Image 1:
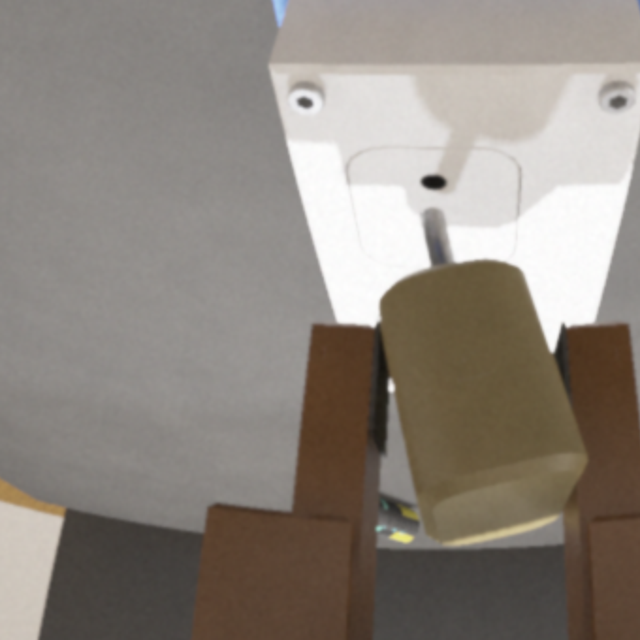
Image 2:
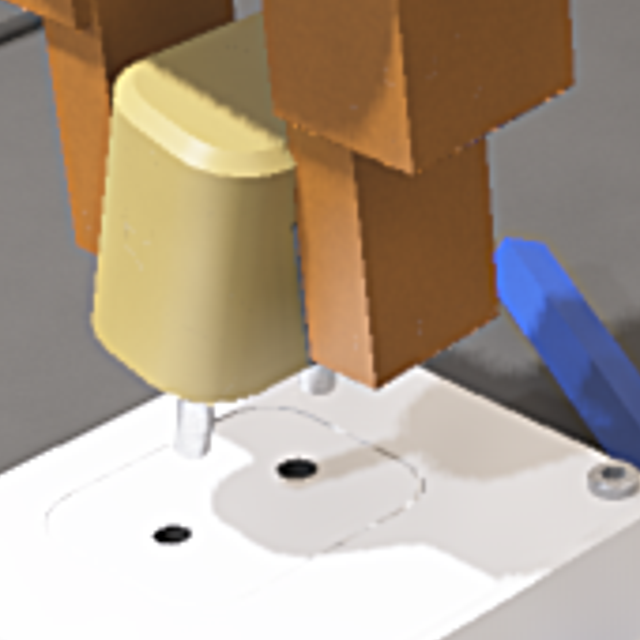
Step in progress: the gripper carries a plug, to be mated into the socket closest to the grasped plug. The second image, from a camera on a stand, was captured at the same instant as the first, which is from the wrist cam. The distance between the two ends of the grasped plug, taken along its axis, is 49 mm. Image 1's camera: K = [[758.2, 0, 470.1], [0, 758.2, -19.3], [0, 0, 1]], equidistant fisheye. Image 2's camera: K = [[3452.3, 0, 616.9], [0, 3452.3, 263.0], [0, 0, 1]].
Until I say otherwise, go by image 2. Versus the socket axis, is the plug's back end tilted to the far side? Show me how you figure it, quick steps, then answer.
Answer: If it were straight, the plug would be seen about 60° from end-on
It's seen about 50° from end-on
Its back end leans 60 - 50 = 10° to the near side, so its tip points to the far side
Final answer: No

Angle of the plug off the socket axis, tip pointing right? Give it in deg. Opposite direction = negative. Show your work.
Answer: Tip at (255, 418)
30 mm back along its center line: (283, 206)
If it were straight, that would be at (242, 179)
The difference has a component of 39.3 px right
At about 9.32 px/mm, that's 39.3 / 9.32 = 4.2 mm
Its back end leans asin(4.2 / 30) = 8° that way, so its tip points left
Final answer: -8

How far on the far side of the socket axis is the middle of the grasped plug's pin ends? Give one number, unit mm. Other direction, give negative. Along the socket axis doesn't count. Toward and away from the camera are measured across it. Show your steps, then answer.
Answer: Image 2: tip at (255, 418), socket at (235, 501)
Image 1: tip at (432, 244), socket at (435, 213)
Let g be the gap along the axis, d the offset away from image 2's camera, and s the offset to the right in image 2
s ≈ 2.7 mm
In image 2 it looks 9.2 mm out along the axis: 0.85 g + 0.53 d = 9.2
In image 1 it looks 5.4 mm out along the axis: 0.81 g - 0.36 d - 0.47 s = 5.4
Solving: g = 9.3 mm, d = 2.4 mm
Final answer: 2.4
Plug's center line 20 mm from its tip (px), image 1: (457, 344)
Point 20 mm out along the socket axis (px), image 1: (432, 307)
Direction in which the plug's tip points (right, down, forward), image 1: [-0.23, -0.59, 0.78]
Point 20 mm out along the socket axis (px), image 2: (227, 347)
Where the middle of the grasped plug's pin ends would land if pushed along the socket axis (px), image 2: (258, 488)
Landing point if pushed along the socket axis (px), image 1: (434, 202)
